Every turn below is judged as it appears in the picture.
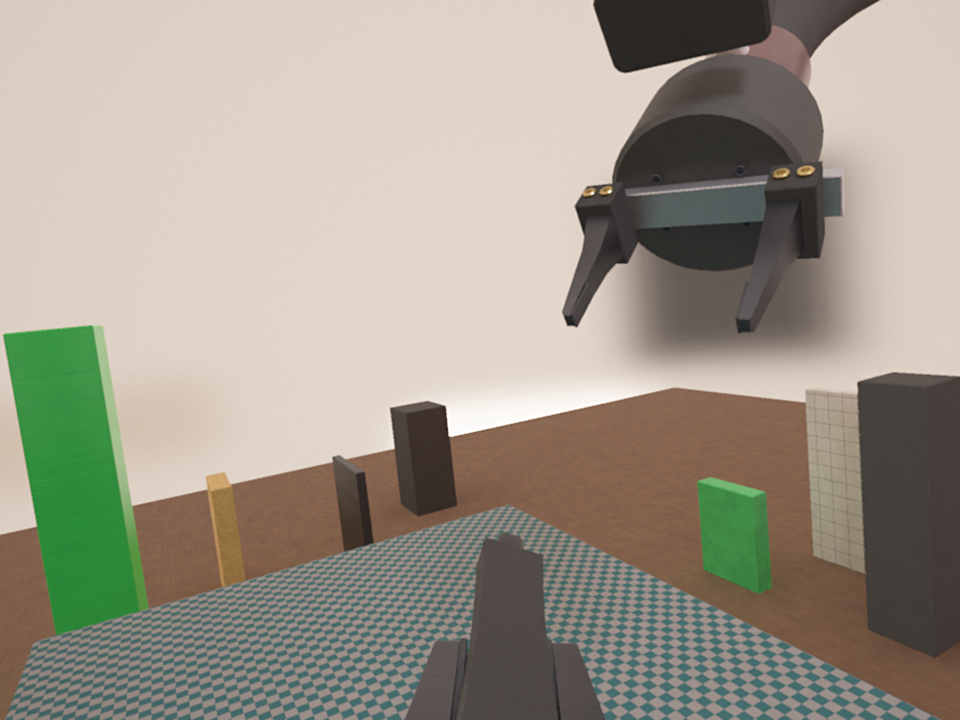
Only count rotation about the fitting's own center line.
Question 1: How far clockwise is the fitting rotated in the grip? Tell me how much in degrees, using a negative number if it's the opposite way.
17

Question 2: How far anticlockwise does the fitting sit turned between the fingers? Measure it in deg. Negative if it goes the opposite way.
-17
